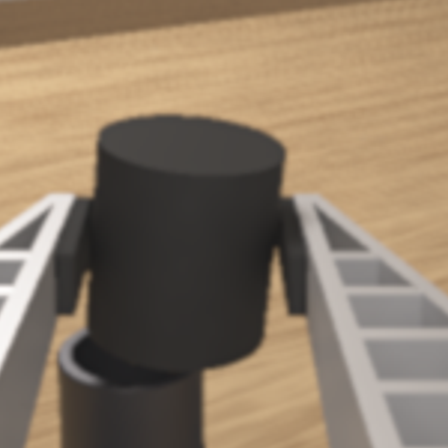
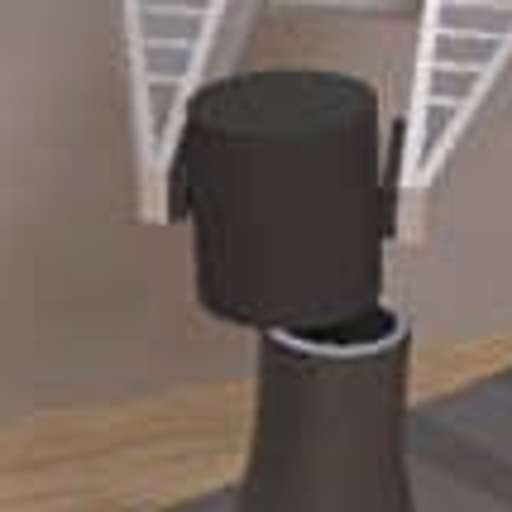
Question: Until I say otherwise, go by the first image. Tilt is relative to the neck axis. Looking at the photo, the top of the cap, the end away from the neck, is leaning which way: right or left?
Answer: right
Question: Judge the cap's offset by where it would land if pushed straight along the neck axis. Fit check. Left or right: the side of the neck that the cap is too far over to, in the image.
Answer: Right
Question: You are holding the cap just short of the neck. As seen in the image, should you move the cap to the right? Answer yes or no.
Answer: No
